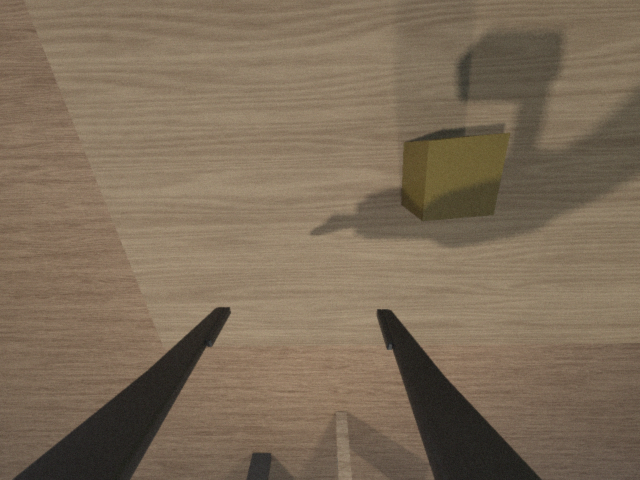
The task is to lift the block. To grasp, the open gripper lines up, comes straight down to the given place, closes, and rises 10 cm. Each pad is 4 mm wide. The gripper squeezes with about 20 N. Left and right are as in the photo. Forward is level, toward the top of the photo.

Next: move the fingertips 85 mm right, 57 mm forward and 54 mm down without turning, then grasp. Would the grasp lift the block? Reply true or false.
true

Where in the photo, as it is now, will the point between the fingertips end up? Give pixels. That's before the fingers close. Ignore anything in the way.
(446, 178)
